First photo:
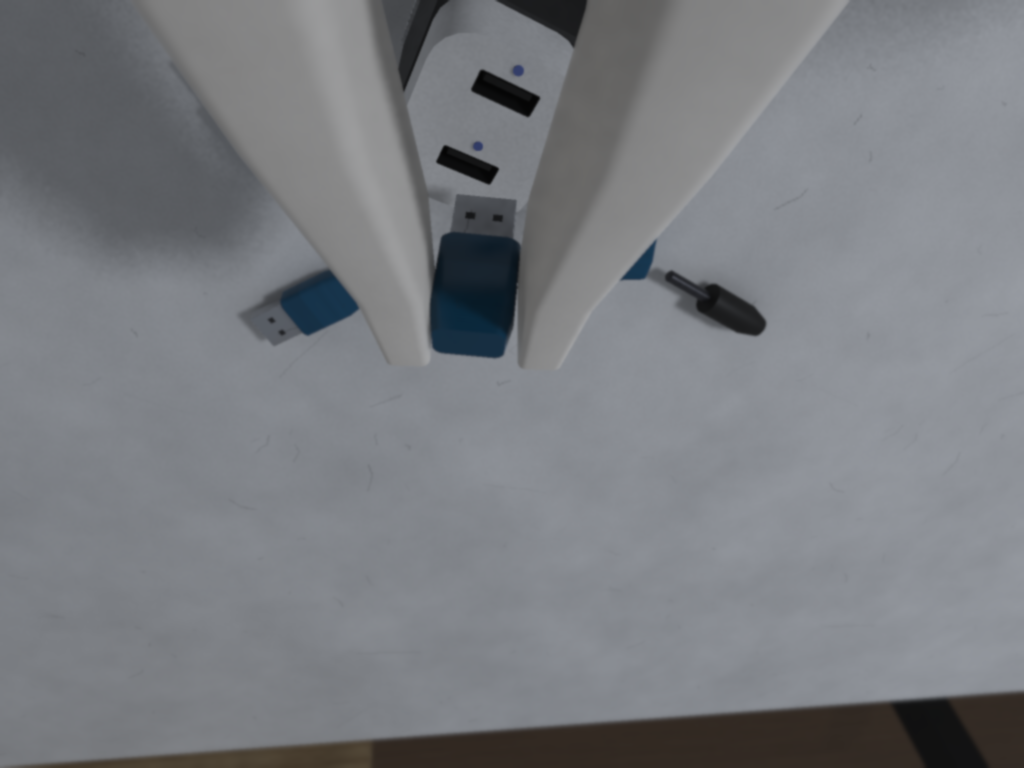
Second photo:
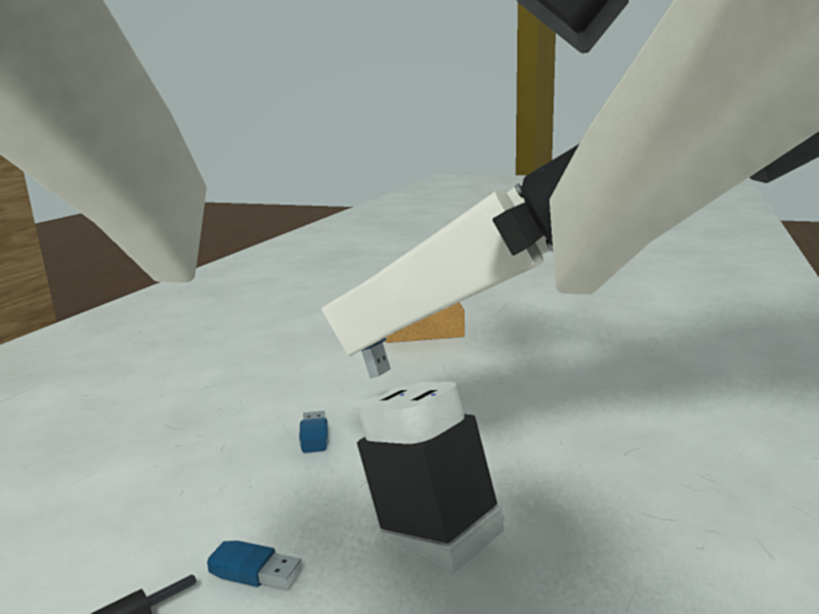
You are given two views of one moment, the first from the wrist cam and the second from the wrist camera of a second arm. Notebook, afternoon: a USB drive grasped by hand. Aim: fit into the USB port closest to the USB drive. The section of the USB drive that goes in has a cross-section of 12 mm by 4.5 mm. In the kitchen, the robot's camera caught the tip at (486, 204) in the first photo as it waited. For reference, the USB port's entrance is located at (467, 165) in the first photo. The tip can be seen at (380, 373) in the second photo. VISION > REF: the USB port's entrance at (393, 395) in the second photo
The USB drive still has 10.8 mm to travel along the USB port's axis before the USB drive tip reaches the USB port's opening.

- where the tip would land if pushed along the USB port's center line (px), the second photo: (387, 399)
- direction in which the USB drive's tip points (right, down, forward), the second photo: [0.29, 0.95, 0.04]
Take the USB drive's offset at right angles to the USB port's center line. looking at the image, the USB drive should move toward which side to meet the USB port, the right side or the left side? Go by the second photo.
the right side
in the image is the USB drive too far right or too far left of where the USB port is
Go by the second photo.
too far left
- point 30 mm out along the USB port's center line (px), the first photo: (458, 269)
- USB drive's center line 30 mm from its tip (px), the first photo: (470, 325)
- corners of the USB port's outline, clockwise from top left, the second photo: (378, 400), (399, 390), (407, 390), (386, 400)
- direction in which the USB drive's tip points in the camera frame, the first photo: [0.07, -0.85, 0.53]
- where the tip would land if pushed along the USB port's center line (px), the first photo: (488, 170)
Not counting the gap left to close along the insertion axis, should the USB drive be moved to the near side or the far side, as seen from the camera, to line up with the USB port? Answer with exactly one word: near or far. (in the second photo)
far
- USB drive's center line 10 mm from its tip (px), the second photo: (373, 350)
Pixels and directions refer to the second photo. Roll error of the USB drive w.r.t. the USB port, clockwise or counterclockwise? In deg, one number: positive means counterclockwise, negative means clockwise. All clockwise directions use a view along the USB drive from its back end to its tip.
23
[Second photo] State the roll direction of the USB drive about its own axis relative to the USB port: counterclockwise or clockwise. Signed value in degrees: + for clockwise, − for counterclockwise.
-23
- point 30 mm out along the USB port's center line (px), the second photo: (374, 325)
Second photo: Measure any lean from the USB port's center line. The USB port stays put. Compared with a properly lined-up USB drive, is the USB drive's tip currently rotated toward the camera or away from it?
The tip is rotated 4° toward the camera.
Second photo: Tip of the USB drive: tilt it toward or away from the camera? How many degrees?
Away, 4°
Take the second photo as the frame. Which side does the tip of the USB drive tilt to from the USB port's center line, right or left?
right
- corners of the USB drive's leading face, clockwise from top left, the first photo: (456, 193), (517, 198), (515, 215), (456, 210)
